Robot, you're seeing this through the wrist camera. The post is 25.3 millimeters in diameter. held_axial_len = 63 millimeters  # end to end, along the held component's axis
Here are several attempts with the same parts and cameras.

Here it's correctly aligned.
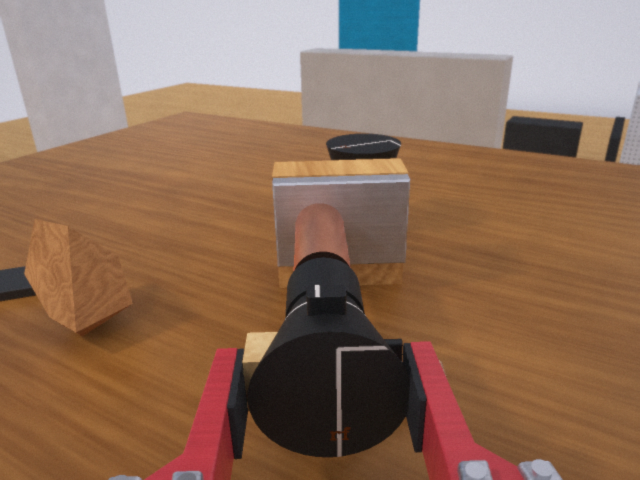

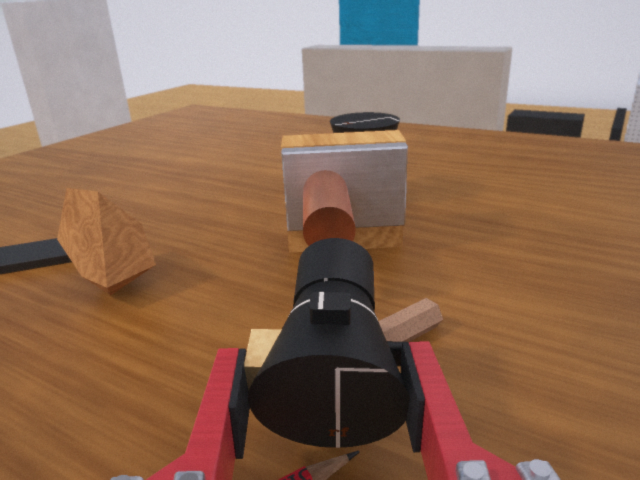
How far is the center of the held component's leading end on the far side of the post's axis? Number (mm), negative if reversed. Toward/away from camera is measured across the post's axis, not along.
-3.7
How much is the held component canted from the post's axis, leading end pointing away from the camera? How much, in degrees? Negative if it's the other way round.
-13.0
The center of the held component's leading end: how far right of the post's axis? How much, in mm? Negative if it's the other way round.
1.3
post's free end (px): [329, 231]
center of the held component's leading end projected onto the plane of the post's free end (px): [331, 223]

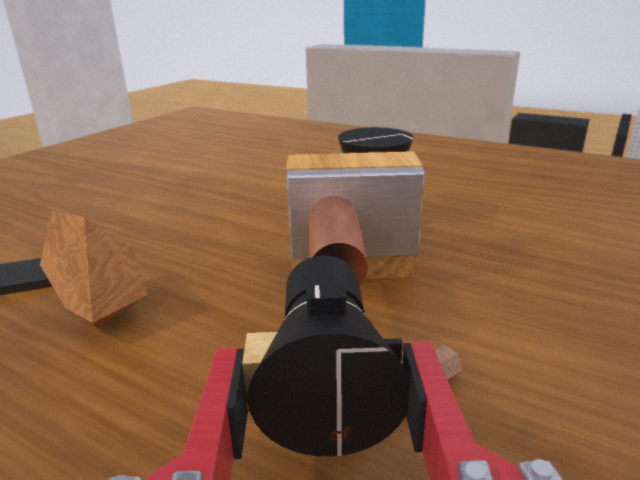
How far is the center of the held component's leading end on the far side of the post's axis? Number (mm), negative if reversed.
1.4
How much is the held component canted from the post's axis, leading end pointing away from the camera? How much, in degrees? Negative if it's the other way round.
-1.0
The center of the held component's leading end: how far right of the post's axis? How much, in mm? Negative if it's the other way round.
-7.2
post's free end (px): [338, 269]
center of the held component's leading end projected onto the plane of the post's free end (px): [322, 272]

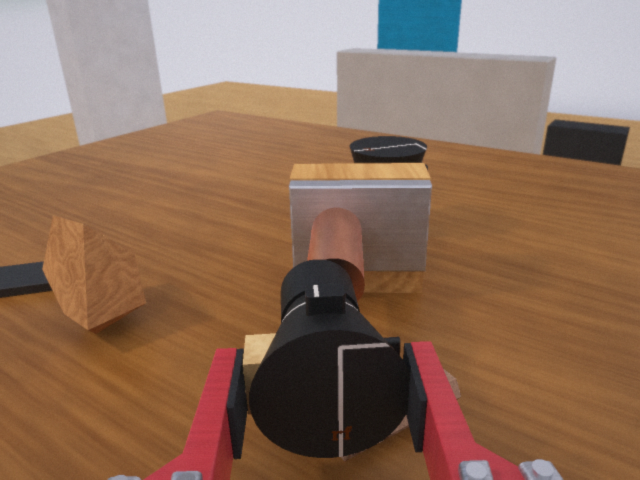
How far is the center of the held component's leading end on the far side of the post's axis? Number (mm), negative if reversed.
2.0
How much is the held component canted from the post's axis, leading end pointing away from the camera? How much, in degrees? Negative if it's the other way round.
1.3
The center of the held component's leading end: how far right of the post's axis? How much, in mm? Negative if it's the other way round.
-7.0
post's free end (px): [334, 285]
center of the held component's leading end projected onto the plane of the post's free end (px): [317, 287]

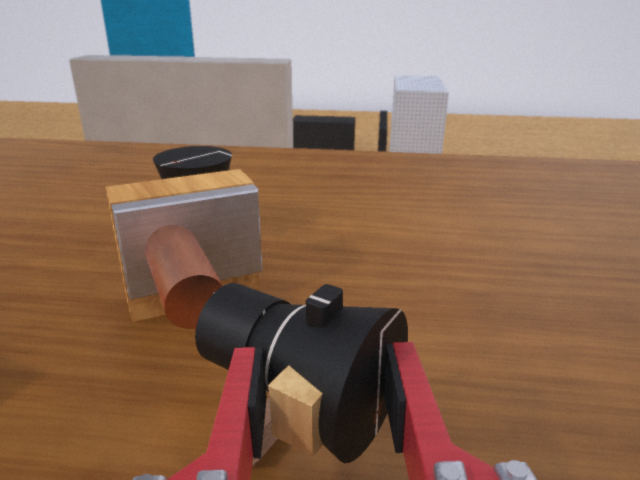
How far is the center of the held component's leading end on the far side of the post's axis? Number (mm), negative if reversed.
-2.3
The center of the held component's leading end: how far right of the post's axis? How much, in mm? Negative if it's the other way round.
6.5
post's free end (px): [196, 302]
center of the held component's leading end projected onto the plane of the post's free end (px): [208, 291]
